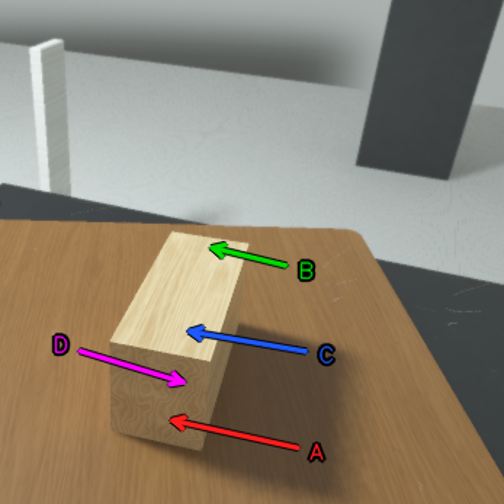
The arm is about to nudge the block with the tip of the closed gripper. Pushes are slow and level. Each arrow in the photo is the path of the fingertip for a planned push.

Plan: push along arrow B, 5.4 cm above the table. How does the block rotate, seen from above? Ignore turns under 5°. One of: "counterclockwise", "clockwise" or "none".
counterclockwise
